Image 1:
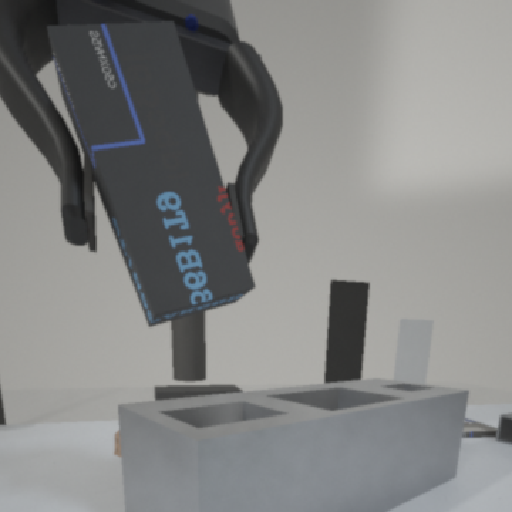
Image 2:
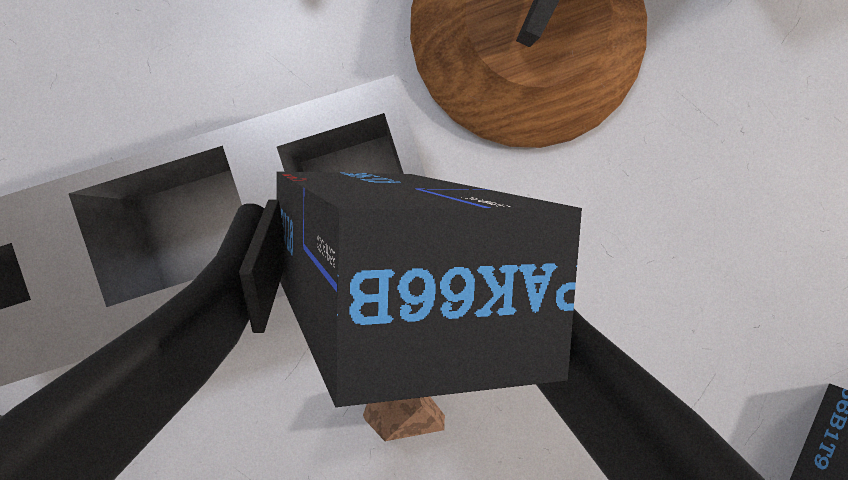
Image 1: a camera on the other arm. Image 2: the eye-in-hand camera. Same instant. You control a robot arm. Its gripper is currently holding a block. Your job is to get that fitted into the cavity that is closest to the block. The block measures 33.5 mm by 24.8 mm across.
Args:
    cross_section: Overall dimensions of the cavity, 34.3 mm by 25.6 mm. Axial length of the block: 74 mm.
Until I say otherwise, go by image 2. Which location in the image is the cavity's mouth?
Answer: (343, 170)
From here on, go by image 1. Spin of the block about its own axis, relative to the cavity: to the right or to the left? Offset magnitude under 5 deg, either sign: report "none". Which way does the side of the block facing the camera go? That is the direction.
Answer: Left
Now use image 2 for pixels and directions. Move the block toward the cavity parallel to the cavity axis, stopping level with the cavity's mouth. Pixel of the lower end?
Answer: (356, 223)
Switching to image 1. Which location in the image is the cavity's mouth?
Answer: (224, 412)
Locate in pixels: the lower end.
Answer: (199, 308)
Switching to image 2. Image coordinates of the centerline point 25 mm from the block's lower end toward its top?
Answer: (370, 239)
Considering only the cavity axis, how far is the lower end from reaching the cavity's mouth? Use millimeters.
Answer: 33.0 mm
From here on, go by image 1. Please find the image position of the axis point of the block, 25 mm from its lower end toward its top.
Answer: (173, 231)
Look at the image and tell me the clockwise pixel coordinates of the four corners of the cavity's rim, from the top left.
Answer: (157, 411), (243, 401), (289, 413), (198, 428)
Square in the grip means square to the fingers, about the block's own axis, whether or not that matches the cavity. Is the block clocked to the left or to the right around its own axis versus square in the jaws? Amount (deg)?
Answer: Left, 2 deg
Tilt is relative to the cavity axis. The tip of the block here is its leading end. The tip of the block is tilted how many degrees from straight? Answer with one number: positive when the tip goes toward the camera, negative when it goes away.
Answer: +4°
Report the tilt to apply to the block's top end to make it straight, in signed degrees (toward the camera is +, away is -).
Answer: +4°
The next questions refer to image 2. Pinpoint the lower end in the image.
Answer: (345, 222)
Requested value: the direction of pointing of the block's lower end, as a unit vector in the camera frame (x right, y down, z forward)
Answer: [-0.33, -0.16, 0.93]
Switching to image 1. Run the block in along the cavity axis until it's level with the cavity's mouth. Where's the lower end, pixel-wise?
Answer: (201, 403)
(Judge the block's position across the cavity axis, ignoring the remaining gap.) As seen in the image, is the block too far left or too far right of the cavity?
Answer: Too far left
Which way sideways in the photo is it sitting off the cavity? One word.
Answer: left
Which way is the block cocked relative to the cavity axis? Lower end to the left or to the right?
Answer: Right
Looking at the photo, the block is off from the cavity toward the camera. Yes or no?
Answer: No
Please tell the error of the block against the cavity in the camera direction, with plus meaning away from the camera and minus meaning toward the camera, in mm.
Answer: +14.9 mm
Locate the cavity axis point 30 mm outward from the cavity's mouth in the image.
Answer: (224, 317)
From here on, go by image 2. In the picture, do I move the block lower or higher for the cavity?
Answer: Move it higher in the picture.
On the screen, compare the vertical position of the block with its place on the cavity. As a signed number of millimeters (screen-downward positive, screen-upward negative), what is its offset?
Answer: +16.4 mm
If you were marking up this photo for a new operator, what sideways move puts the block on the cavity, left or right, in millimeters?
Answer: Left, 3.8 mm
